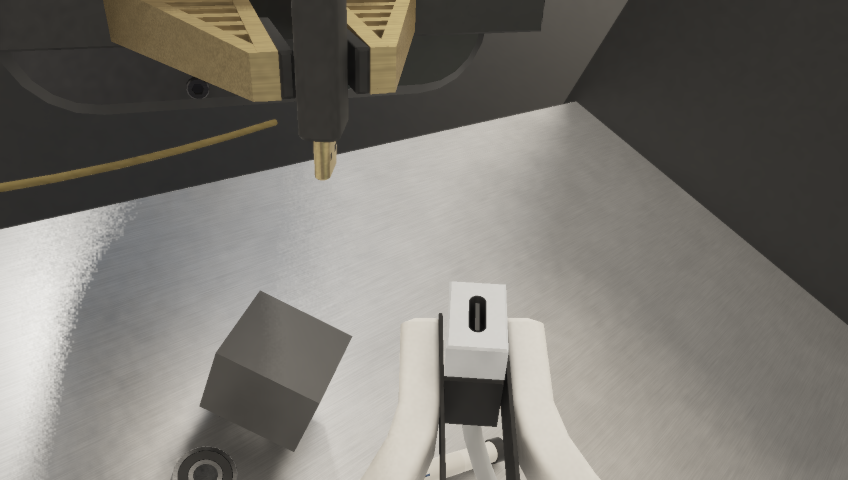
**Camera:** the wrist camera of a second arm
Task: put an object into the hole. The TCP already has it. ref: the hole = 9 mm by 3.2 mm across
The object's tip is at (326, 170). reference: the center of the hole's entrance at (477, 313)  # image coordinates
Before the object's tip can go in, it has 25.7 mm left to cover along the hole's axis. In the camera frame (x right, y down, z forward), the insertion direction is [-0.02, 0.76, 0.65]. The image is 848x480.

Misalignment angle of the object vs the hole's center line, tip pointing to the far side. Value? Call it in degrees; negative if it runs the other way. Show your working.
If it were straight, the object would be seen about 56° from end-on
It's seen about 66° from end-on
Its tail end leans 66 - 56 = 10° to the far side, so its tip points to the near side
Answer: -10
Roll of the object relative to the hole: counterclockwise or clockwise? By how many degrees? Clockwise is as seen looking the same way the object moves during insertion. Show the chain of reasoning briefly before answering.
Across its tip, its midline runs from (318, 170) to (333, 170)
Matched to the hole, that would run from (318, 169) to (333, 170)
So it's rolled about 1° counterclockwise
Answer: 1° counterclockwise
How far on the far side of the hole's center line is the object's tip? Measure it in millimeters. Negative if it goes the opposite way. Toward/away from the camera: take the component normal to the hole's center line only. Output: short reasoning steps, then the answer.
Tip at (326, 170), hole at (477, 313)
Gap along the axis ≈ 25.7 mm
Pushed straight in, it lands at (337, 283)
Its miss has a component of 31.3 px to the far side
Scale that way ≈ 3.89 px/mm
Offset = 31.3 / 3.89 = 8.0 mm
Answer: 8.0
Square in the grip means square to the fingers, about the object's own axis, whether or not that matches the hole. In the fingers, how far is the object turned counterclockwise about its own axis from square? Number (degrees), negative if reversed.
-23
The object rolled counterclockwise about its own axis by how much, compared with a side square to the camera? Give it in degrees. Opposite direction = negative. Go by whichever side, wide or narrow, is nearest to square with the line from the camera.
-11
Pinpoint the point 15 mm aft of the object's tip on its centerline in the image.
(322, 79)
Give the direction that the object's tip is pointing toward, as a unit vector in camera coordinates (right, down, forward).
[-0.04, 0.87, 0.50]
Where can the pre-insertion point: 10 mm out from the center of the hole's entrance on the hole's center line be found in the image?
(481, 273)
